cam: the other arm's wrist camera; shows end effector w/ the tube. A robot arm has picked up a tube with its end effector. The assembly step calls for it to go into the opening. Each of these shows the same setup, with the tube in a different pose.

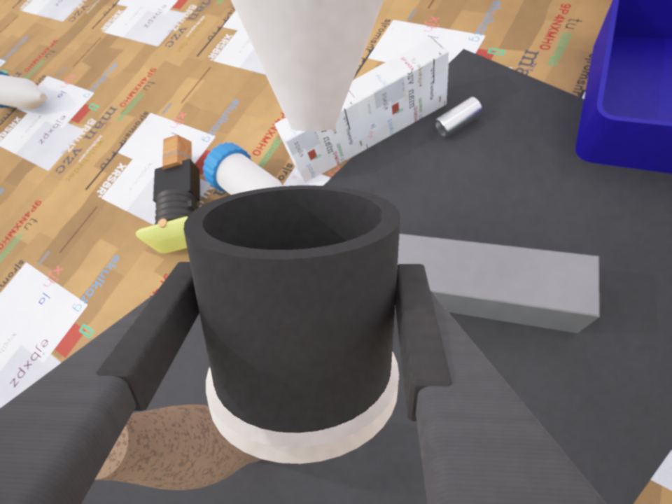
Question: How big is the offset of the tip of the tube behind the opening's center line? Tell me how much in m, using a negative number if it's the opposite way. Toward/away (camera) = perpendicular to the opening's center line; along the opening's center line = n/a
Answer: -0.0026
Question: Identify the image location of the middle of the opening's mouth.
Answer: (293, 213)
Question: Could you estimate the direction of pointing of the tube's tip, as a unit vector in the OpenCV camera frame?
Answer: [0.02, 0.90, 0.43]

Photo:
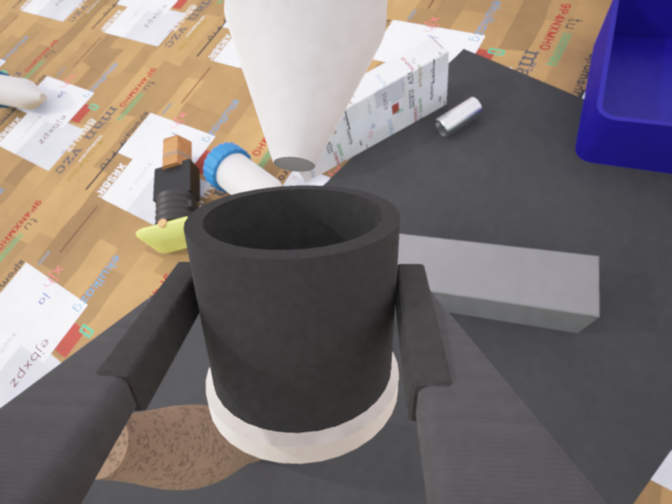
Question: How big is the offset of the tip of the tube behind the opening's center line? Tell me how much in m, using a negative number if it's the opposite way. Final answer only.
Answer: -0.0017
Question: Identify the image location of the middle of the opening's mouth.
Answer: (293, 213)
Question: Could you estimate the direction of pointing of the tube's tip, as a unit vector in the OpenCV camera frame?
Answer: [-0.07, 0.99, -0.13]

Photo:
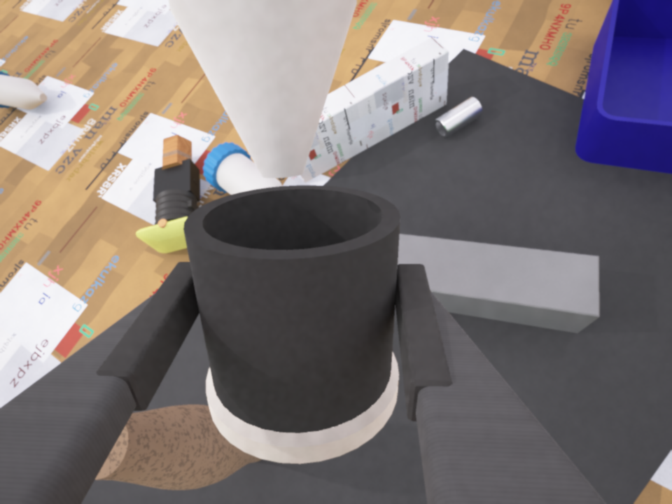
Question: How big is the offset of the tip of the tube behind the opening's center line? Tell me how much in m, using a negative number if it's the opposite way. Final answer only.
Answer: -0.0002
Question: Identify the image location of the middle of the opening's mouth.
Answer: (293, 213)
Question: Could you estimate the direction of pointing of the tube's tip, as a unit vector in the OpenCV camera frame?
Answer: [0.06, 0.95, 0.32]

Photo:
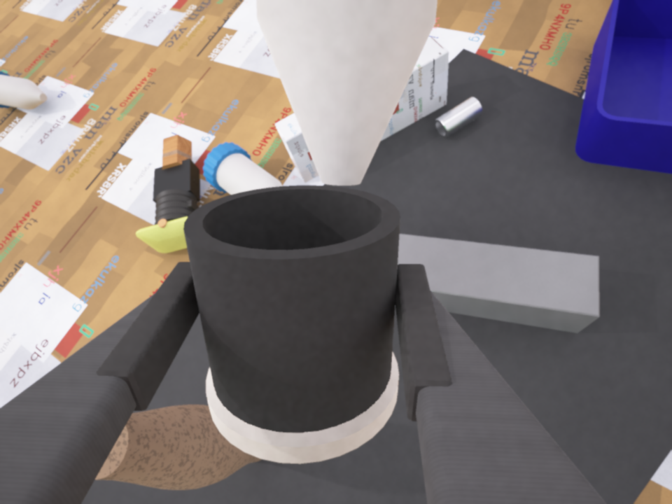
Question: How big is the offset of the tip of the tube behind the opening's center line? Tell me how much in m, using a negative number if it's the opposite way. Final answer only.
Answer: 0.0011
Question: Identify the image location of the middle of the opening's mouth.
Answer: (293, 213)
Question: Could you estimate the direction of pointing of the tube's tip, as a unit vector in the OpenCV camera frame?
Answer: [-0.02, 0.95, 0.32]

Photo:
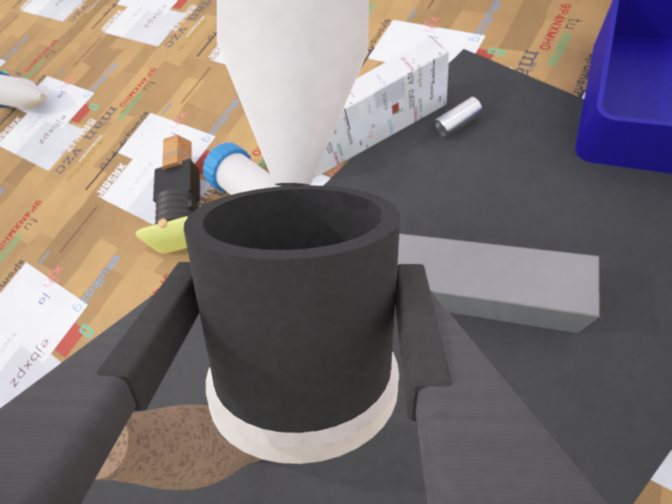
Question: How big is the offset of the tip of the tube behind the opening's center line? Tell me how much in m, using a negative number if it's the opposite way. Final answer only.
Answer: 0.0061
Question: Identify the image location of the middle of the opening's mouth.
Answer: (293, 213)
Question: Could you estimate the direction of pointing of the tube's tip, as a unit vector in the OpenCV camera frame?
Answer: [-0.02, 1.00, 0.07]

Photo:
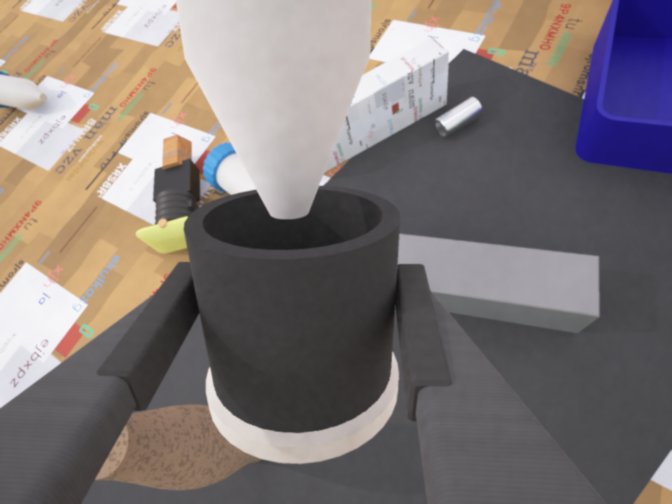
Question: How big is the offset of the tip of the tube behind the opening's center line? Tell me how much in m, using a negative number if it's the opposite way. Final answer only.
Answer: 0.0000
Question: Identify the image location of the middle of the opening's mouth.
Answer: (293, 213)
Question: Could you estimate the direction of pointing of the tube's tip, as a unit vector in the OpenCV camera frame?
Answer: [0.01, 0.90, 0.43]

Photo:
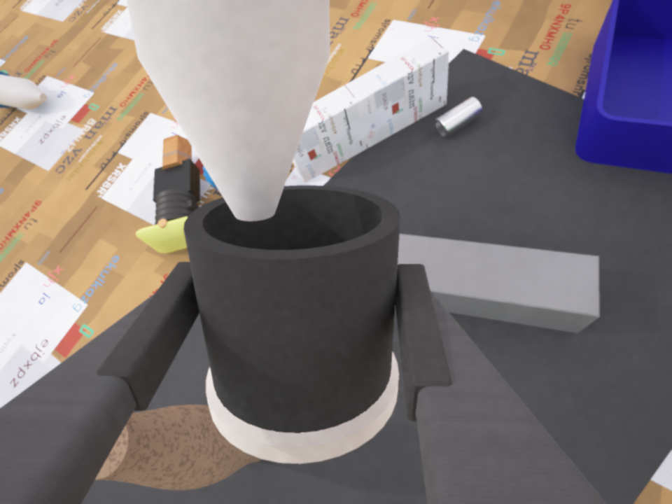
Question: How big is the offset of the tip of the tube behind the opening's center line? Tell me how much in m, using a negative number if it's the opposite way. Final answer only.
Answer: -0.0001
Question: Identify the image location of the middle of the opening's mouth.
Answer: (293, 213)
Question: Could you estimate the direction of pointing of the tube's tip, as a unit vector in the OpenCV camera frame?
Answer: [0.02, 0.90, 0.43]

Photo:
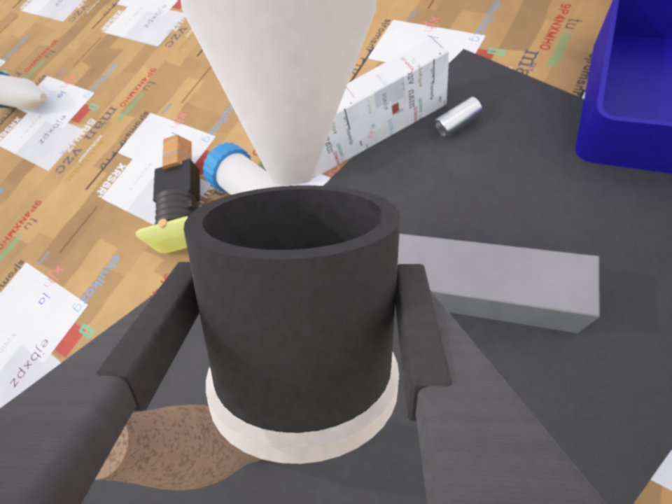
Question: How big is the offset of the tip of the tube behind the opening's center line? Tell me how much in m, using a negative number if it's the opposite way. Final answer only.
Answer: 0.0000
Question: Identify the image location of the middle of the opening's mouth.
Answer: (293, 213)
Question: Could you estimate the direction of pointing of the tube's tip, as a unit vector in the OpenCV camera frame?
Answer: [0.02, 0.90, 0.43]
